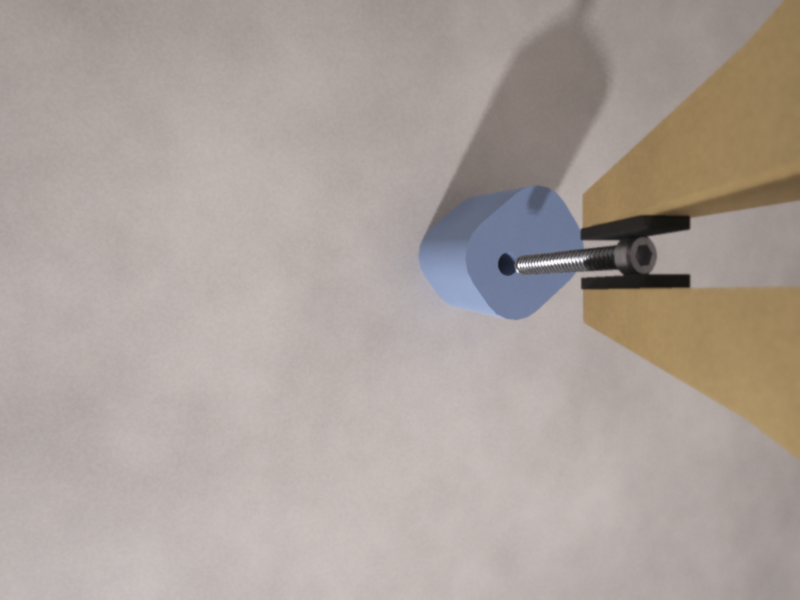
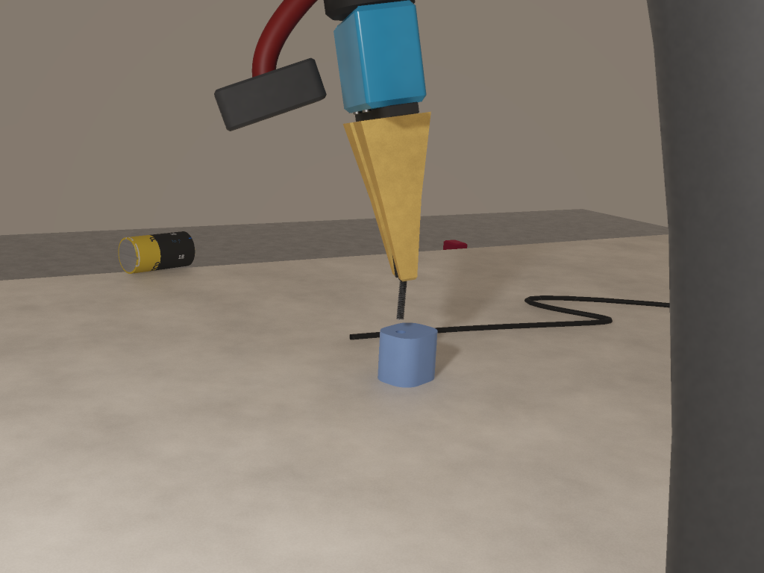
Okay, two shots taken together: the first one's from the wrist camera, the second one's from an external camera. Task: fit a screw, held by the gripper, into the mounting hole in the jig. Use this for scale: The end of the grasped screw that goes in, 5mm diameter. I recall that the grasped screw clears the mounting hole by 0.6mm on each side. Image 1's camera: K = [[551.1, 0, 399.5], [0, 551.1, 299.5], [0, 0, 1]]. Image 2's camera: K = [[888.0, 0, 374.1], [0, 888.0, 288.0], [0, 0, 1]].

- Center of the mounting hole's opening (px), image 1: [508, 264]
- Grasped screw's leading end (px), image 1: [522, 265]
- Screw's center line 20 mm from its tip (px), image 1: [578, 260]
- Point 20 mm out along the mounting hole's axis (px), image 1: [555, 266]
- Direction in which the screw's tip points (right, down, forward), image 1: [-0.40, -0.01, 0.92]
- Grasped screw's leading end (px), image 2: [399, 319]
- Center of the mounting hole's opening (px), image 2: [400, 331]
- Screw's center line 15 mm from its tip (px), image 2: [402, 295]
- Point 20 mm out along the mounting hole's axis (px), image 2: [402, 300]
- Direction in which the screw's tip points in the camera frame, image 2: [-0.08, 0.99, 0.15]
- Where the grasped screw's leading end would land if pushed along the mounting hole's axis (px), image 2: [399, 331]
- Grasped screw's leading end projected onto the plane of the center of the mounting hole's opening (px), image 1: [504, 264]

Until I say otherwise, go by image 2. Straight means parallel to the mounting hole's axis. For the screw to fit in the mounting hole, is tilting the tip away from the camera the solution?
Yes

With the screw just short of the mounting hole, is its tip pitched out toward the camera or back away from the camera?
Out toward the camera

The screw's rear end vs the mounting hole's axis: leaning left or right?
Right

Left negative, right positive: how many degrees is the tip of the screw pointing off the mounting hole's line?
-2°

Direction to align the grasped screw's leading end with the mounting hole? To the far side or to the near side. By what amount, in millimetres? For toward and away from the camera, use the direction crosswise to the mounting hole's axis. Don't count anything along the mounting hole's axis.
0.3 mm to the far side

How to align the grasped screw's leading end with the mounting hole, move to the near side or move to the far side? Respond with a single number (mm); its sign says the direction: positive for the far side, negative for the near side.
0.3
